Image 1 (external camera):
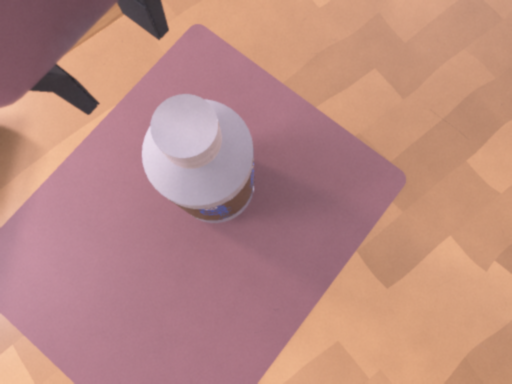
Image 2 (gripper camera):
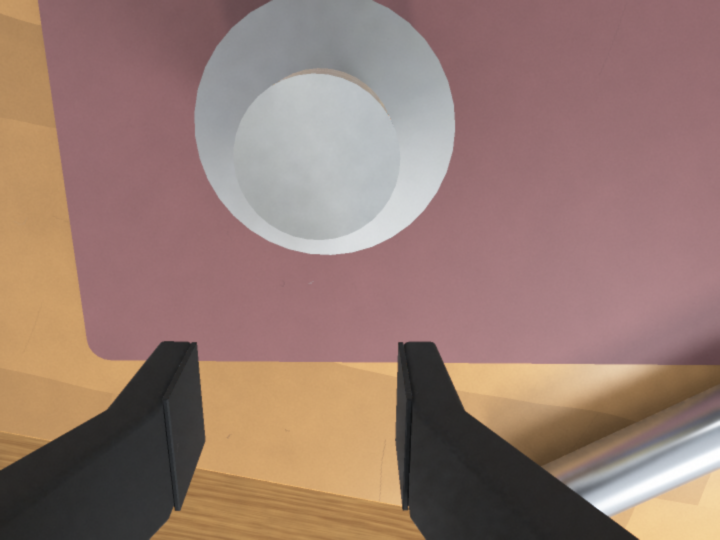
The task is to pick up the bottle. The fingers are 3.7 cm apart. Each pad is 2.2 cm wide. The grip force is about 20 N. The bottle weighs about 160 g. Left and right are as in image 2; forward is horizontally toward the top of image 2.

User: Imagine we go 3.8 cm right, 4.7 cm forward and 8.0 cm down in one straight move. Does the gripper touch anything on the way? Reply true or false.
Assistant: true
